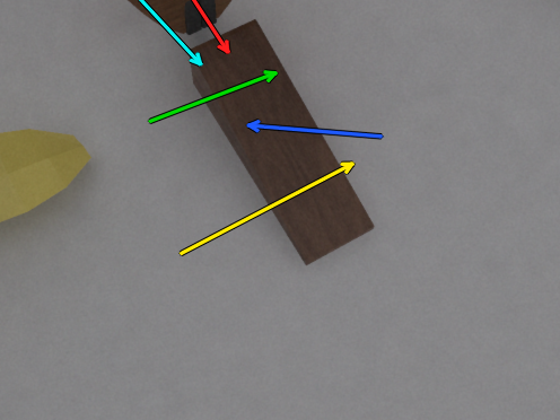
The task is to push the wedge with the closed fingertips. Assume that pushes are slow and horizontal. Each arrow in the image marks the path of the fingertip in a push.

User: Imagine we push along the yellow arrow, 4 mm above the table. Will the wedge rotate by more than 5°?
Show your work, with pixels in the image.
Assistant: The push goes from [181, 253] to [352, 163].
In the image, it goes mostly right.
The center of mass is at [264, 120].
The push's line passes below the center of mass.
Pushing right, below the center of mass, turns it counterclockwise.
Answer: Yes
